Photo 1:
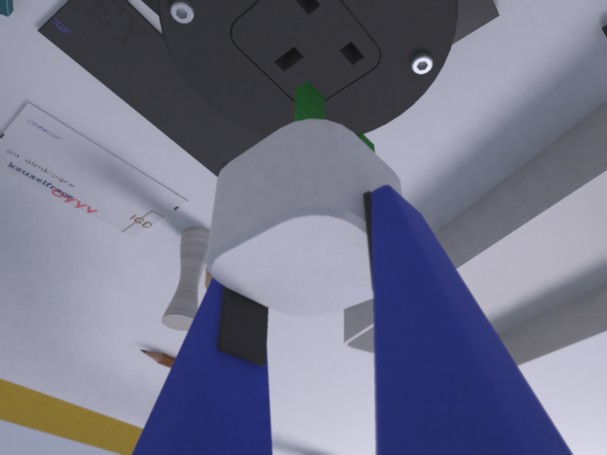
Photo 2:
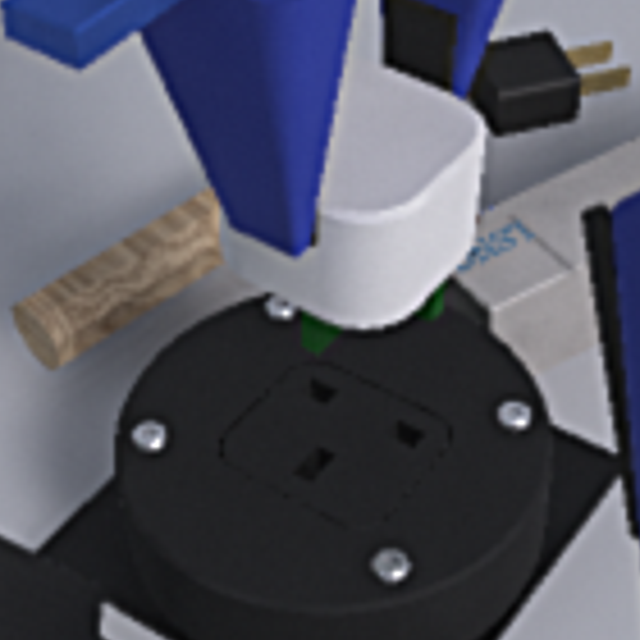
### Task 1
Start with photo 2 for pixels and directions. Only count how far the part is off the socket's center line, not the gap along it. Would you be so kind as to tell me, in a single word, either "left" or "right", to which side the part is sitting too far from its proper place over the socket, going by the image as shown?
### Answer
right
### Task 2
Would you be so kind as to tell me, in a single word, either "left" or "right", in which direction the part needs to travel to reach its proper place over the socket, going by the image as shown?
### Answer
left
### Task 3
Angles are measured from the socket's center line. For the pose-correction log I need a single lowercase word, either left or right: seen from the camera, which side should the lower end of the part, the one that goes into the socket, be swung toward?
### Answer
right
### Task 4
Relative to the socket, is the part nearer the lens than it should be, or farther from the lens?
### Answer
Nearer
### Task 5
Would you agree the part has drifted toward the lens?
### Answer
Yes
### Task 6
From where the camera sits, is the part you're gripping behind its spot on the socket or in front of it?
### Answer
In front
